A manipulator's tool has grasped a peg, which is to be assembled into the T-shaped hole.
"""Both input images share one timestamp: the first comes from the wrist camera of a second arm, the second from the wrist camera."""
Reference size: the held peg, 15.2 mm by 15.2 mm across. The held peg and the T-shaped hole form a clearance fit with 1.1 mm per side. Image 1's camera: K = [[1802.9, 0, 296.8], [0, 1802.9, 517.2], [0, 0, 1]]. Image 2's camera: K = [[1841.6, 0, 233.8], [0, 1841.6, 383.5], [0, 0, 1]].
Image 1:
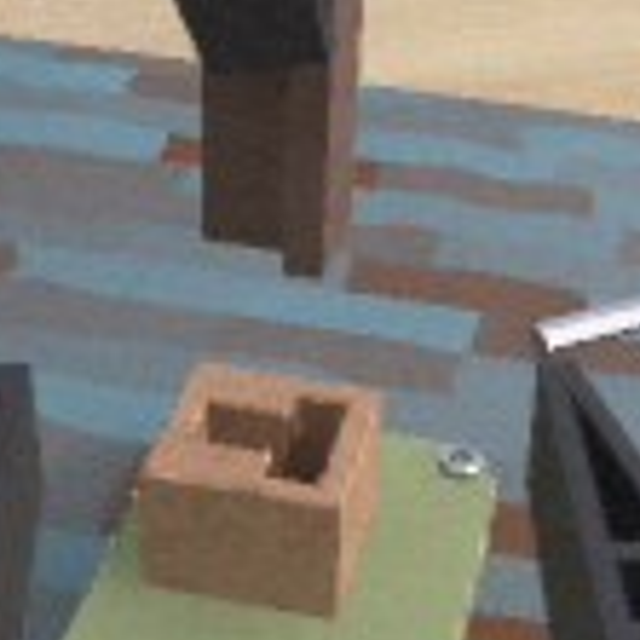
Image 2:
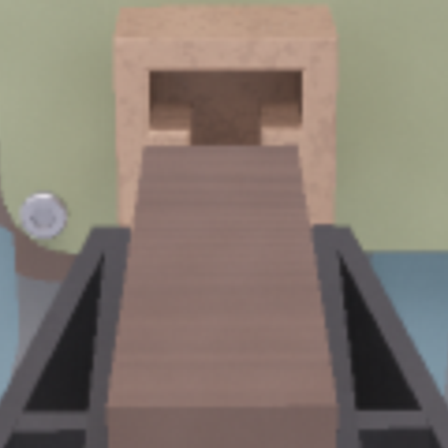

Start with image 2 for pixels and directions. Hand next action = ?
It's lined up and straight, so push it straight in.
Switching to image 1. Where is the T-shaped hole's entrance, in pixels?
[265, 429]
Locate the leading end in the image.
[272, 237]
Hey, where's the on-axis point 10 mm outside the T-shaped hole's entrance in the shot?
[267, 362]
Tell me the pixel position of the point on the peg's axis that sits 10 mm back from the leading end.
[274, 158]
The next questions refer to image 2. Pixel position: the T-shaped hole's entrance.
[226, 147]
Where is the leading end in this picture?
[221, 218]
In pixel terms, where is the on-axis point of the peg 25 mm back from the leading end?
[221, 305]
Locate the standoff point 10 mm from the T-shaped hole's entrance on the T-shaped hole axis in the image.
[226, 171]
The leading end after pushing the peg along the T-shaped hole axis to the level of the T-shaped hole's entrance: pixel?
[219, 147]
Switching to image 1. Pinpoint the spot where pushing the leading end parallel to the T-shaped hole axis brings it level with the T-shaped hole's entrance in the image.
[267, 426]
